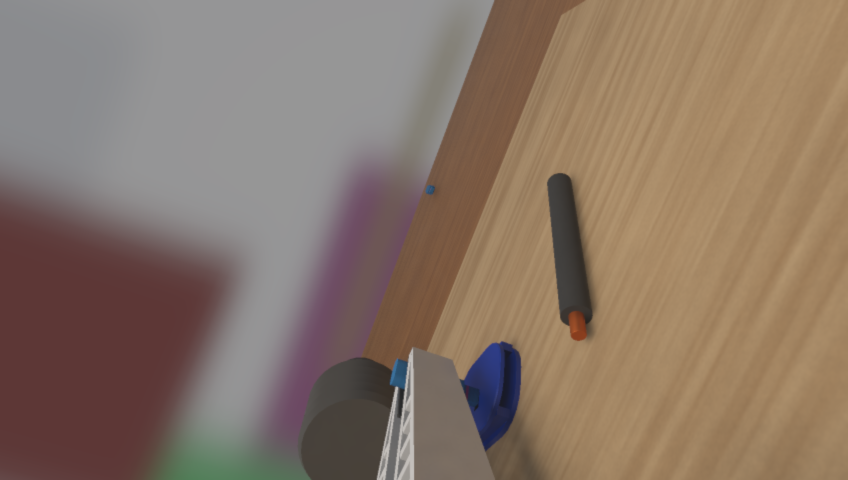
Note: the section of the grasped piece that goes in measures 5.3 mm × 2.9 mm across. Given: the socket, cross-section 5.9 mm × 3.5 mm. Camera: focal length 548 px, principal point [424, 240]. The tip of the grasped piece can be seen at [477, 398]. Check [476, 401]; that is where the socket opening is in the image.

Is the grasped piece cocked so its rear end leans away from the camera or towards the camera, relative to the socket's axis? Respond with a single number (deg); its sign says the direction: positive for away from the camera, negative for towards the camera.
0

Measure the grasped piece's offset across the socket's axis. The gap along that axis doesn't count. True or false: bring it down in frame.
True

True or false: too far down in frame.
False

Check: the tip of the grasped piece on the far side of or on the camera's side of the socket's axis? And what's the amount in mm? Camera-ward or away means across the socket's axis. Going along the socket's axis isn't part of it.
Far side, 0.3 mm

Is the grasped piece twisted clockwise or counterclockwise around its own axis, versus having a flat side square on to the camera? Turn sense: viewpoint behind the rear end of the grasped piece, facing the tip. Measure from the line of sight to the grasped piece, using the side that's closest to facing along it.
Counterclockwise

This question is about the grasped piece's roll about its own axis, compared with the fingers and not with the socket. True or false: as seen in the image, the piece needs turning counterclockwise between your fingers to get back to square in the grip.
True

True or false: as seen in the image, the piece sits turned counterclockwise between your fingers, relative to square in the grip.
False

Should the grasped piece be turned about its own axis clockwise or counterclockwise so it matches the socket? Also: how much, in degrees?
Unclear from this view: somewhere between 25° clockwise and 3° counterclockwise. I'd look again from closer, or from another side.

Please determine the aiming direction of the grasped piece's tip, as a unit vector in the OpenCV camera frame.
[0.93, 0.34, 0.14]

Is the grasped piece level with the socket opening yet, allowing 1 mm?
Yes

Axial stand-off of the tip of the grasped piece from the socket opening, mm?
0.1 mm

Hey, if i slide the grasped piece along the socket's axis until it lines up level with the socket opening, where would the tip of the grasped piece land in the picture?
[477, 398]
